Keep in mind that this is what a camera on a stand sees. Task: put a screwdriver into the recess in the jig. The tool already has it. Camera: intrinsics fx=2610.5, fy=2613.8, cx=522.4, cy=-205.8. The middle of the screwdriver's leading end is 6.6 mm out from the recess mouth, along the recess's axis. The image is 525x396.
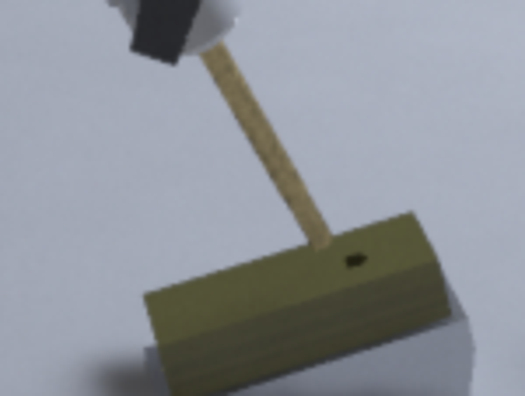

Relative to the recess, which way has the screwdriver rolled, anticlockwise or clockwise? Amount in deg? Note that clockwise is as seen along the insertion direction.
Can't tell exactly from this view: somewhere between 41° clockwise and 19° anticlockwise. I'd look again from closer, or from another side.

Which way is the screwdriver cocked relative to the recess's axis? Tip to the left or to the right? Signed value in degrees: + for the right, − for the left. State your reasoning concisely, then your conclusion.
Tip at (322, 241)
30 mm back along its center line: (237, 93)
If it were straight, that would be at (276, 57)
The difference has a component of 46.4 px to the left
At about 7.15 px/mm, that's 46.4 / 7.15 = 6.5 mm
Its back end leans asin(6.5 / 30) = 13° that way, so its tip points to the right
Answer: +13

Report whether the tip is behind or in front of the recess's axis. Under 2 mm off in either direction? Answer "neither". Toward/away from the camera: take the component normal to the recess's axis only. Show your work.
Tip at (322, 241), recess at (353, 260)
Gap along the axis ≈ 6.6 mm
Pushed straight in, it lands at (332, 281)
Its miss has a component of 14.1 px toward the viewer
Scale that way ≈ 3.22 px/mm
Offset = 14.1 / 3.22 = 4.4 mm
Answer: In front

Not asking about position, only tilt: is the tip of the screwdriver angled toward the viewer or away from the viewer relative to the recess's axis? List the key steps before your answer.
If it were straight, the screwdriver would be seen about 63° from end-on
It's seen about 52° from end-on
Its back end leans 63 - 52 = 11° toward the viewer, so its tip points away from the viewer
Answer: Away

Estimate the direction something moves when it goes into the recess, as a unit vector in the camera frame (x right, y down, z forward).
[0.19, 0.93, 0.32]

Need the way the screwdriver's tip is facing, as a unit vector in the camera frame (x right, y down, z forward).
[0.36, 0.78, 0.52]
